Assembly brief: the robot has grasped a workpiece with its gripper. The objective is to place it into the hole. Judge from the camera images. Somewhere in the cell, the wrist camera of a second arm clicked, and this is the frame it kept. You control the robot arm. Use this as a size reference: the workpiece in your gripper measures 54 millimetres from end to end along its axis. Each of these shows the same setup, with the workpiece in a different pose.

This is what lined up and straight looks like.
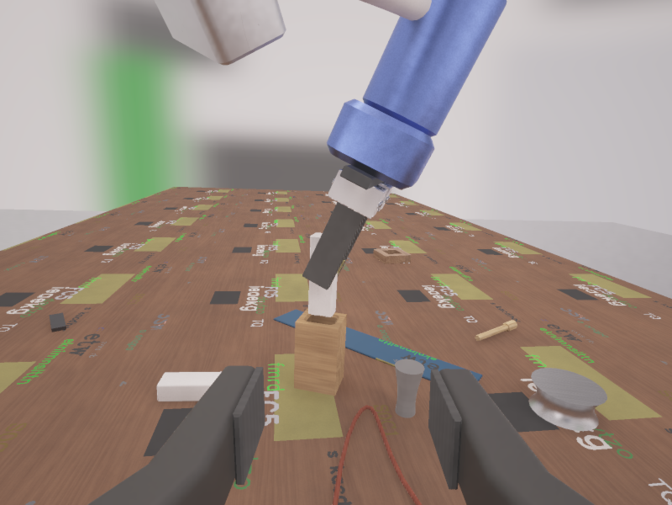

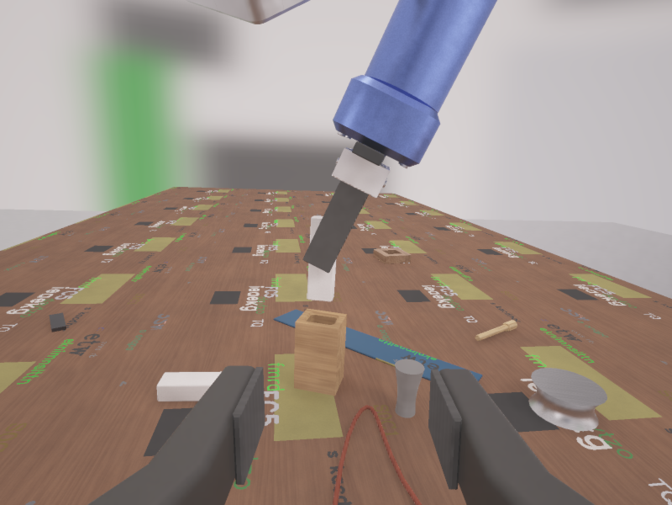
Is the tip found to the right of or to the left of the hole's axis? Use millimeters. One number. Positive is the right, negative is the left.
-1.3
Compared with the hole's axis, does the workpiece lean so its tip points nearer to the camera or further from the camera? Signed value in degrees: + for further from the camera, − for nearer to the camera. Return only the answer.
-3
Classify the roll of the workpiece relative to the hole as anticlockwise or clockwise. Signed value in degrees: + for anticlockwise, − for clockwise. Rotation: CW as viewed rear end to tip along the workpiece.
7

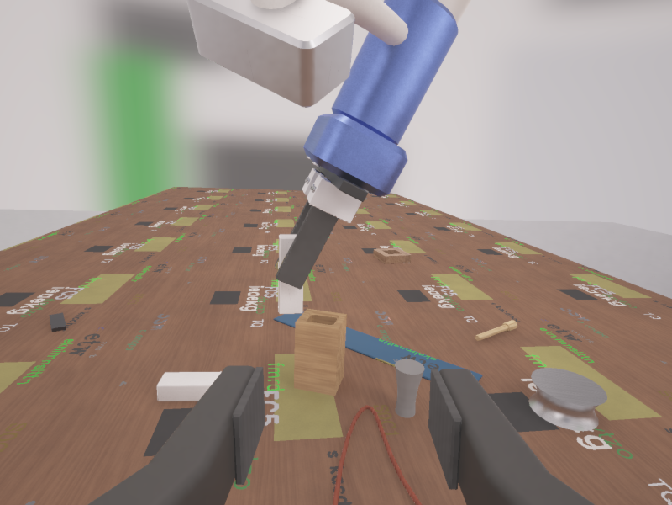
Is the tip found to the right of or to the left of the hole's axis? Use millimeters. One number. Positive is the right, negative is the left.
-21.9
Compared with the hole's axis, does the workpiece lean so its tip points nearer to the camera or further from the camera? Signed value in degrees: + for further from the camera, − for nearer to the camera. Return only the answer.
0
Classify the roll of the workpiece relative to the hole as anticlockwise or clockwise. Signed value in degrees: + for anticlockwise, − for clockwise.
24

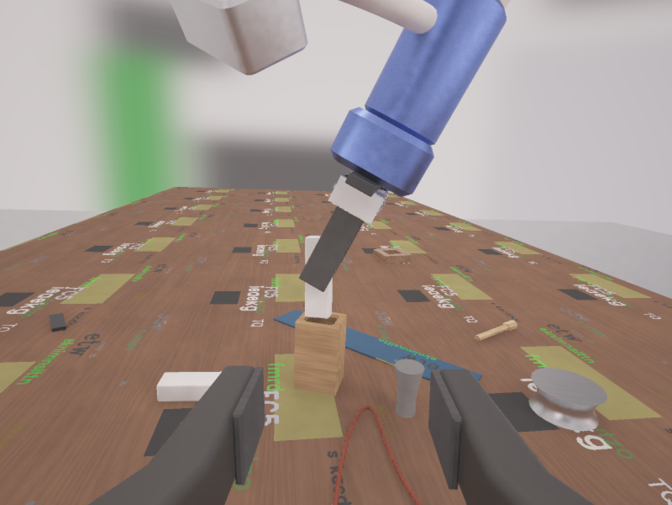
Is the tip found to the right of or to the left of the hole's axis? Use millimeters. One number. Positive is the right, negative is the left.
-2.3
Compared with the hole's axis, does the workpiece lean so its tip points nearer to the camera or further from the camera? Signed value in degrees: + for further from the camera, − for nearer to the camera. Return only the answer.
-7
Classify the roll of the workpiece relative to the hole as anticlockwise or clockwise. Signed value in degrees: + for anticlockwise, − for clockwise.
4

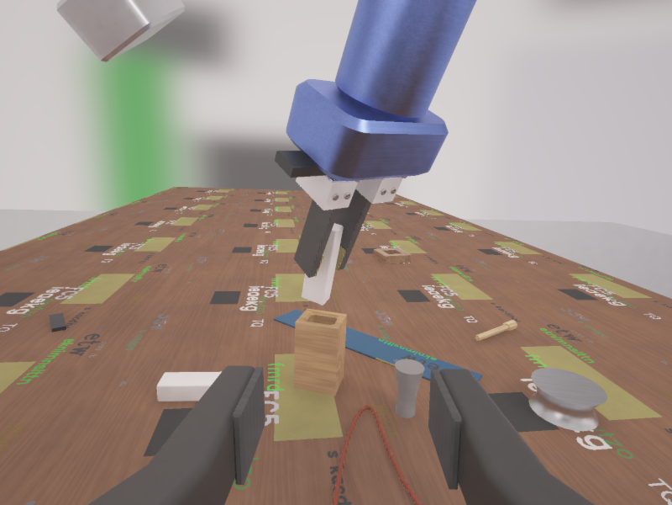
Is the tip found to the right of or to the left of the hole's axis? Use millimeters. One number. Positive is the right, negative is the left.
-4.8
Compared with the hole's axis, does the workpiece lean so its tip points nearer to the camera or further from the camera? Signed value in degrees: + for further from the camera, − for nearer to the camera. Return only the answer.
11
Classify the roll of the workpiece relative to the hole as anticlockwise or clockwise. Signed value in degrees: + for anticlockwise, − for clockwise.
-7
